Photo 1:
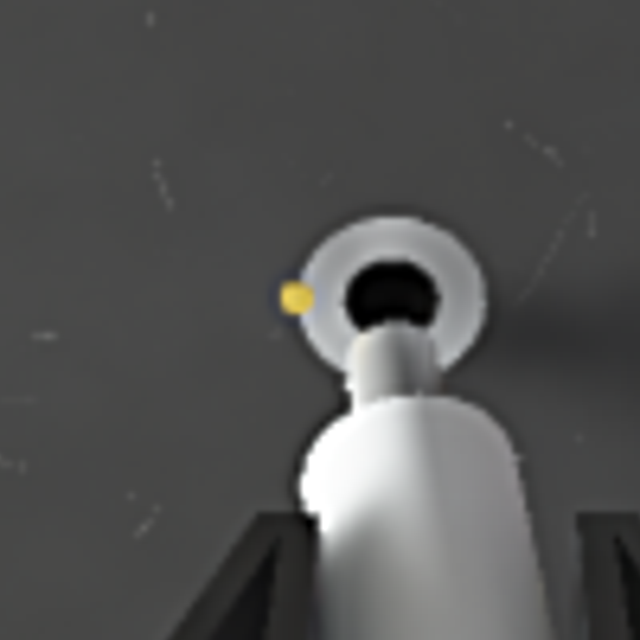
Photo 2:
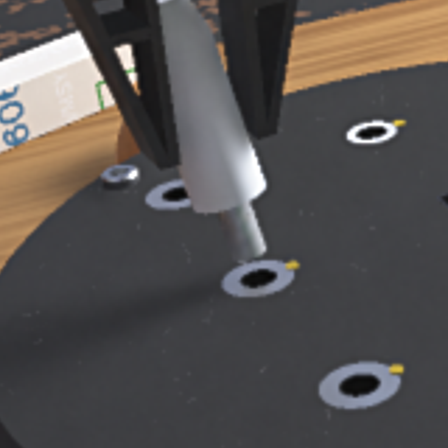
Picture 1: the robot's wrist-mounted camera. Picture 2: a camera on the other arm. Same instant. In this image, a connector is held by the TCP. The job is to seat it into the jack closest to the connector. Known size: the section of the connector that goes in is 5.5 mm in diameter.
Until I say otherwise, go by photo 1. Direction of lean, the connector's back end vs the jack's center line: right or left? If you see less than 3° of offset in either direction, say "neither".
right

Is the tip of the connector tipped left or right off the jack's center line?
left

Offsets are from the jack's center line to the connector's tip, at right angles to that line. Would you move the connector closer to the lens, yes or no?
Yes

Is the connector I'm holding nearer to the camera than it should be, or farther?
It's farther than it should be.

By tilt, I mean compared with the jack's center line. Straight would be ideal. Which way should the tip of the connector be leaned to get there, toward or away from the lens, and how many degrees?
Away from the lens, 9°
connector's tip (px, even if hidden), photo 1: [391, 350]
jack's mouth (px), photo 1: [392, 300]
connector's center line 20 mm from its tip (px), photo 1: [429, 599]
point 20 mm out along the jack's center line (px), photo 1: [392, 489]
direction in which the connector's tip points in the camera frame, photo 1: [-0.12, -0.46, 0.88]
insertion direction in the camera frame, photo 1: [-0.03, -0.32, 0.95]
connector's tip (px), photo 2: [251, 258]
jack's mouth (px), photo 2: [258, 278]
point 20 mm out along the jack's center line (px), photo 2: [237, 165]
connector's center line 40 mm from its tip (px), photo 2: [167, 24]
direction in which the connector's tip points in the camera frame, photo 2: [0.27, 0.90, 0.35]
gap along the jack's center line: 3.0 mm
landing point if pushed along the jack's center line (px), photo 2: [254, 274]
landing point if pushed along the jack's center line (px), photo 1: [391, 325]
